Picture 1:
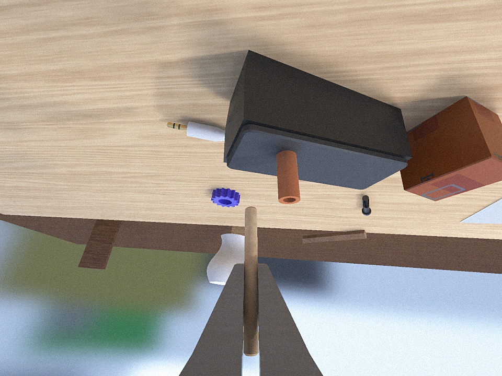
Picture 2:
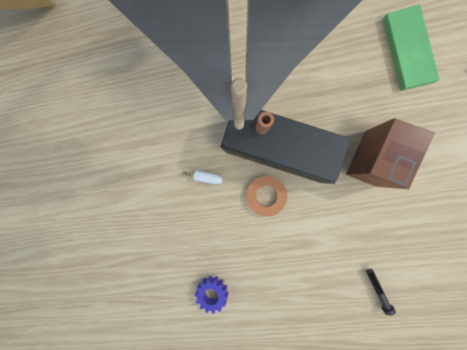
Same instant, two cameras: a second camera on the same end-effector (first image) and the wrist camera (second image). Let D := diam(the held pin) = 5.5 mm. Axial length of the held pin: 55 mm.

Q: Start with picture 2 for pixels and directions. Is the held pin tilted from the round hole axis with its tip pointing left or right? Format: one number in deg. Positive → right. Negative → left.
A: 0

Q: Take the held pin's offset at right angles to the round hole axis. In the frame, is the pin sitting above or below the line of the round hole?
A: Below

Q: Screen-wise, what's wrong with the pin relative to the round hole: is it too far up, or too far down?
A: It's too far down on the screen.
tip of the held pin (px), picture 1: [250, 208]
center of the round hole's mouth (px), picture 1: [289, 200]
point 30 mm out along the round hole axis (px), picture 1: [294, 272]
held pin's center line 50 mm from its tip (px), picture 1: [250, 337]
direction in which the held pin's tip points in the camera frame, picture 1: [0.00, -0.91, 0.41]
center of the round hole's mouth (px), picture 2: [266, 119]
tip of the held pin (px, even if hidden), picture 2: [239, 125]
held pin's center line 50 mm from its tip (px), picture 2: [238, 91]
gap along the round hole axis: 2 mm
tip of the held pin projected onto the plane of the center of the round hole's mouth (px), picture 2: [239, 126]
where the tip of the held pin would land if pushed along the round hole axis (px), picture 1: [250, 203]

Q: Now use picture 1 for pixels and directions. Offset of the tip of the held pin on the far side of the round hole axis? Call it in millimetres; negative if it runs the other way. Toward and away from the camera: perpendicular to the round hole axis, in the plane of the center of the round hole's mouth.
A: +2
